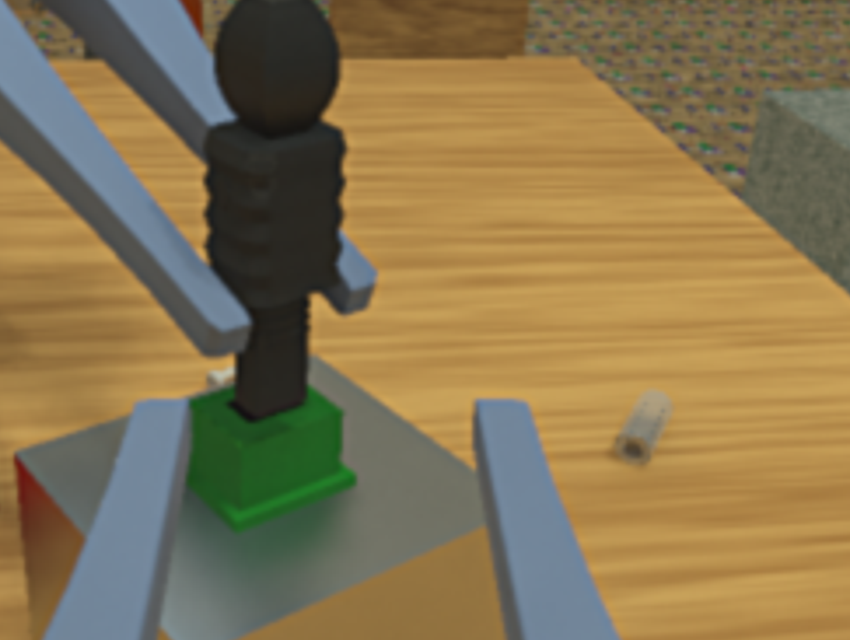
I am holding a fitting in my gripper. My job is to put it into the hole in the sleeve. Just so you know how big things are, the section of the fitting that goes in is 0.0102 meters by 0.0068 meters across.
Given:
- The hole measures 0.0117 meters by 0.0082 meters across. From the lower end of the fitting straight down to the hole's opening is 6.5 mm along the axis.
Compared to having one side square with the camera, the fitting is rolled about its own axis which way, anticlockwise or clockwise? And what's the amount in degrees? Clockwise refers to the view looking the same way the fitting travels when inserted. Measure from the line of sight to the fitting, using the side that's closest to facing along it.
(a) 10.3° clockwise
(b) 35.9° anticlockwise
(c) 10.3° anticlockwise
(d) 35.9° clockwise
b
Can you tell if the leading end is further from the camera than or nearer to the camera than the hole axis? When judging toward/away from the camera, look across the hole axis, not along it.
Nearer
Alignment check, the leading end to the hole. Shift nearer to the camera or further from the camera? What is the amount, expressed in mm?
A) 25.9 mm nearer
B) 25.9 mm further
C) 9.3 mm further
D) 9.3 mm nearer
C
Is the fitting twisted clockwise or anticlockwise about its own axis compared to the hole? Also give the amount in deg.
1.9° anticlockwise
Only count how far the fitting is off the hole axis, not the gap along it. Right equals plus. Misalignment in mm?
1.0 mm
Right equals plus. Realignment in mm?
-1.0 mm
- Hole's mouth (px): (265, 403)
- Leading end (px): (271, 400)
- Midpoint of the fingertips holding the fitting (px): (299, 319)
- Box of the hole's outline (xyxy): [223, 383, 307, 424]
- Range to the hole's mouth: 20.8 cm
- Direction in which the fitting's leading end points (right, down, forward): [-0.04, 0.89, 0.45]
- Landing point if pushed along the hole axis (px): (270, 434)
